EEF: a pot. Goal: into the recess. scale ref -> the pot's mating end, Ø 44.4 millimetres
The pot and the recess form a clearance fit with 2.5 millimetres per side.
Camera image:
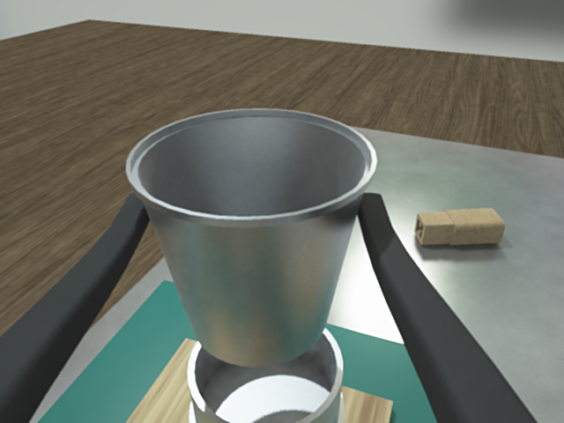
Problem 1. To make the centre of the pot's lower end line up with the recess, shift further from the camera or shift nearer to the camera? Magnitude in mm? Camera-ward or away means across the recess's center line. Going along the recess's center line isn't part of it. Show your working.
Bottom at [259, 310], recess at [265, 361]
Gap along the axis ≈ 22.6 mm
Pushed straight in, it lands at [261, 357]
Its miss has a component of 4.6 px further from the camera
Scale that way ≈ 2.33 px/mm
Offset = 4.6 / 2.33 = 2.0 mm
=> Nearer, 2.0 mm

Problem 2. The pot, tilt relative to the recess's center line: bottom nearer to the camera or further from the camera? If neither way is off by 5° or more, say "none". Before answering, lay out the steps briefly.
Bottom at [259, 310]
50 mm back along its center line: [253, 175]
If it were straight, that would be at [253, 175]
The difference has a component of 0.3 px nearer to the camera
At about 1.75 px/mm, that's 0.3 / 1.75 = 0.2 mm
Its tail end leans asin(0.2 / 50) = 0° that way
=> none

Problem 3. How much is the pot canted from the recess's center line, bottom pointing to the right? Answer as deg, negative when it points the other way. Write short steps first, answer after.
Bottom at [259, 310]
50 mm back along its center line: [253, 175]
If it were straight, that would be at [253, 175]
The difference has a component of 0.0 px to the right
At about 3.71 px/mm, that's 0.0 / 3.71 = 0.0 mm
Its tail end leans asin(0.0 / 50) = 0° that way
=> 0

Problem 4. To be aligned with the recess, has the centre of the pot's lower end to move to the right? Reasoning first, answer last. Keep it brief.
Bottom at [259, 310], recess at [265, 361]
Gap along the axis ≈ 22.6 mm
Pushed straight in, it lands at [261, 357]
Its miss has a component of 4.2 px to the left
Scale that way ≈ 2.86 px/mm
Offset = 4.2 / 2.86 = 1.5 mm
=> Yes

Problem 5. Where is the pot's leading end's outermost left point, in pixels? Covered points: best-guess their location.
[191, 314]

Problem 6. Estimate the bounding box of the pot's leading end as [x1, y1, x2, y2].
[191, 266, 327, 367]

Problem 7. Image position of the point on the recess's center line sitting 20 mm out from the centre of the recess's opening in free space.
[264, 320]

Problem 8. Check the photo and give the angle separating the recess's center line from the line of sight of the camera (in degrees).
39°

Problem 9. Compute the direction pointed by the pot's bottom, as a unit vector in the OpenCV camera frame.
[0.00, 0.85, 0.52]

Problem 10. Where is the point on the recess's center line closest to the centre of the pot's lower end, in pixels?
[264, 314]
